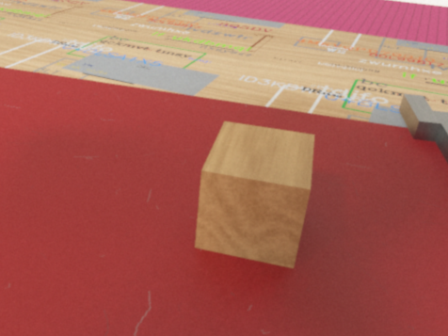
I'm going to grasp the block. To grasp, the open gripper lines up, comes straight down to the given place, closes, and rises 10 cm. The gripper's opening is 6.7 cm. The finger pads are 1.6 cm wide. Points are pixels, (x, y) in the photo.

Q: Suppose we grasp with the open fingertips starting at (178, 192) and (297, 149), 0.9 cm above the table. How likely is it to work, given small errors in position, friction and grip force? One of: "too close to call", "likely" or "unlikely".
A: unlikely
